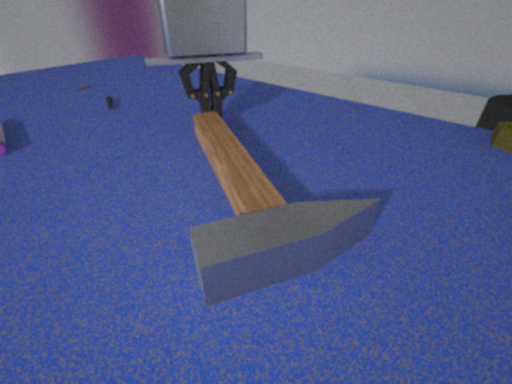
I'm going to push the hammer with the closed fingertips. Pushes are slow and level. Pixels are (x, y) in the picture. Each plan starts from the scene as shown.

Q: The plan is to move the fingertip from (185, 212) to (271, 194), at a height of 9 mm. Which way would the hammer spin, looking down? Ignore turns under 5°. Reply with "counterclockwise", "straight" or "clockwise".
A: clockwise

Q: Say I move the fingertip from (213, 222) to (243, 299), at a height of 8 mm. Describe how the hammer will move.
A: It slides, and turns counterclockwise by about 40° (seen from above).

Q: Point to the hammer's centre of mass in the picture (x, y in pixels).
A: (270, 231)
